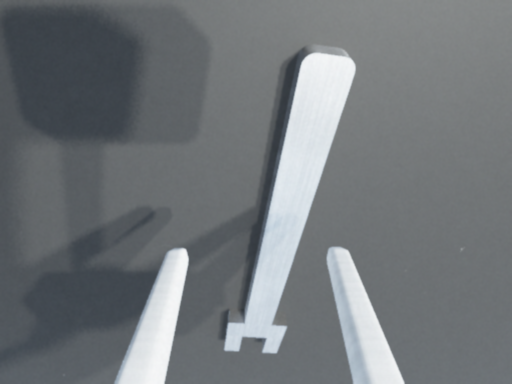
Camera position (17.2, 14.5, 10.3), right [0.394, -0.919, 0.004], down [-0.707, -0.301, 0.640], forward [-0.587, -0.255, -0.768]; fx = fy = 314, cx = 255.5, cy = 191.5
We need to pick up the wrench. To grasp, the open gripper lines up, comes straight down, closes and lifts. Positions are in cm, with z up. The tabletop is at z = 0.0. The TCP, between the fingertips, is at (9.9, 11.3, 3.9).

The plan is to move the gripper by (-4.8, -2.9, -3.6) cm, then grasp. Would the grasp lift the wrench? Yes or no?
Yes

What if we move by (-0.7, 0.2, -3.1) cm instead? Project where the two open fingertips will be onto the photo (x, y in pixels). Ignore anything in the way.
(188, 203) and (299, 202)

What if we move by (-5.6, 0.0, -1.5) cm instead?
(160, 301) and (257, 300)
